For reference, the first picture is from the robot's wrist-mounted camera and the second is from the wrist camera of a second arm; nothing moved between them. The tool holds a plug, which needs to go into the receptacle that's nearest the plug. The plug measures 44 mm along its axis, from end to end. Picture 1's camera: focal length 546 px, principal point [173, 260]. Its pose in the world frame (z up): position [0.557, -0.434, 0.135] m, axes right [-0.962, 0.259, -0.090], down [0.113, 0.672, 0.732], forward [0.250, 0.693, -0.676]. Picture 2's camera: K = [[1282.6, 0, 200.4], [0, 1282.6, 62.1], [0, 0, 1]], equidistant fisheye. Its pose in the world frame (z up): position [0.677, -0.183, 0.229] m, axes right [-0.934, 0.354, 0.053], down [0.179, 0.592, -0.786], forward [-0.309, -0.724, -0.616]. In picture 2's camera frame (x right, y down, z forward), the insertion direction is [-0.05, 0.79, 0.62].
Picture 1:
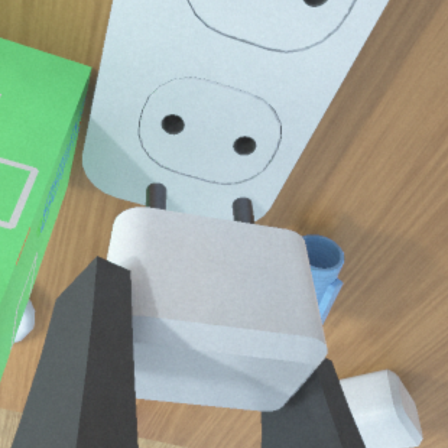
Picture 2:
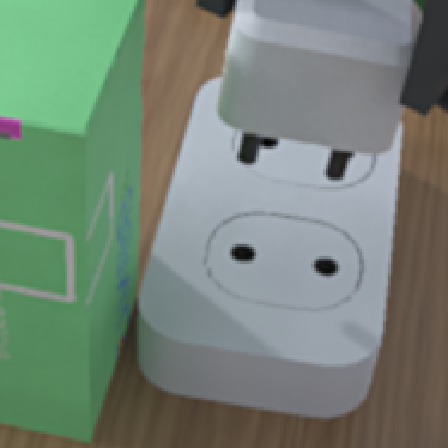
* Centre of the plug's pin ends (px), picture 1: [199, 195]
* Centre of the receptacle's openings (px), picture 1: [209, 135]
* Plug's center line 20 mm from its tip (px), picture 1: [202, 267]
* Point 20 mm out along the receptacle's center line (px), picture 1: [205, 186]
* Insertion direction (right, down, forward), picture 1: [0.09, -0.73, 0.68]
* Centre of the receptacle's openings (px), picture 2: [284, 260]
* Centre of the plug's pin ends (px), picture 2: [290, 167]
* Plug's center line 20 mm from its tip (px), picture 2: [309, 97]
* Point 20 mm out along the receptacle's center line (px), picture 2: [293, 196]
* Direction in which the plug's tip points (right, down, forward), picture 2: [-0.14, 0.76, 0.63]
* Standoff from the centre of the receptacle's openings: 26.2 mm
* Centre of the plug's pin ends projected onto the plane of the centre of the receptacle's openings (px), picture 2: [278, 252]
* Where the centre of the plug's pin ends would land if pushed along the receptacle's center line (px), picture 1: [205, 126]
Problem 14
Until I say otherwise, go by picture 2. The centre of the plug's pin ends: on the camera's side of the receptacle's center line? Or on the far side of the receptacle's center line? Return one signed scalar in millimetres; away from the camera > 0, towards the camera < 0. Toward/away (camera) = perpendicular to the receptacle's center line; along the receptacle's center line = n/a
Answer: 2.1
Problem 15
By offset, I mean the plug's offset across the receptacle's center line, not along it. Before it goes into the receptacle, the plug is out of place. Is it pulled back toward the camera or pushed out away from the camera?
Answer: Pushed out
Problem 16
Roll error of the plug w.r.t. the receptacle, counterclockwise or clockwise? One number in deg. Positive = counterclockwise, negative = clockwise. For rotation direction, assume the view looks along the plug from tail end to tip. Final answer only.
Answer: 3
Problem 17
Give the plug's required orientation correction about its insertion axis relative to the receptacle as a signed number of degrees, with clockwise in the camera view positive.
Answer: 3°
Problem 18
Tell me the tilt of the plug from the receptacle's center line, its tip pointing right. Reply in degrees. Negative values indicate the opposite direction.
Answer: -5
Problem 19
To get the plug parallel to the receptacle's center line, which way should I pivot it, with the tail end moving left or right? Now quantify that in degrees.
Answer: 5 degrees left
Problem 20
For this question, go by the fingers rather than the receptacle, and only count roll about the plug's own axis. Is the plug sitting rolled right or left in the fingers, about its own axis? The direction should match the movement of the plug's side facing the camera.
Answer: Right
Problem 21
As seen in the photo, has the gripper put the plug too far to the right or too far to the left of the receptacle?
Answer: It has put it too far to the left.
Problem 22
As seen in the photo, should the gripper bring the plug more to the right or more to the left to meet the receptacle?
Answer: It should bring it more to the right.
